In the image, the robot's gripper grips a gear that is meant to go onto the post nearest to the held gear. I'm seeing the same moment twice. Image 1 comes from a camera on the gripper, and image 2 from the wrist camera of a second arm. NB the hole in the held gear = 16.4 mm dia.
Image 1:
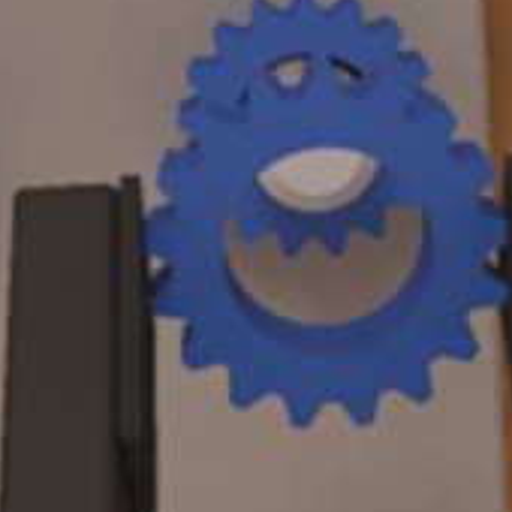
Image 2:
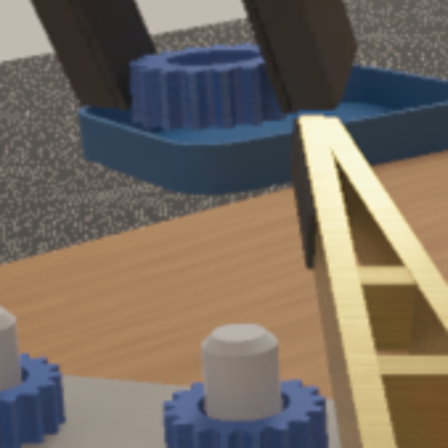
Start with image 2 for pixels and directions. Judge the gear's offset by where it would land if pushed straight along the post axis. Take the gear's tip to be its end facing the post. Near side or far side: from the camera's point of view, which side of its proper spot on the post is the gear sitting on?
Far side
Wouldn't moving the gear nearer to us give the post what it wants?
Yes
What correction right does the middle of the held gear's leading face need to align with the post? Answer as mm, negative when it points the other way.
0.9
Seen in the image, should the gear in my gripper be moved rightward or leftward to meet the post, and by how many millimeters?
Rightward, 0.9 mm
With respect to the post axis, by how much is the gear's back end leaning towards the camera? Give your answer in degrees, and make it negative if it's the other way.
0
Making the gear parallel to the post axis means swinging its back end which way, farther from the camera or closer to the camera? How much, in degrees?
0°
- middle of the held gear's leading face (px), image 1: (322,227)
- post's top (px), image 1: (316,150)
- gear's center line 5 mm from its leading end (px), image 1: (325,240)
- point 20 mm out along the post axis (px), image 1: (326,188)
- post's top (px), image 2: (238,332)
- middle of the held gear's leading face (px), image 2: (217,113)
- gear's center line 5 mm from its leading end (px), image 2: (215,84)
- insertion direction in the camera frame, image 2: [0.08, 0.98, 0.17]
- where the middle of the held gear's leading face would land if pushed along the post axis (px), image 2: (233,331)
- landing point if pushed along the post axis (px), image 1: (303,146)
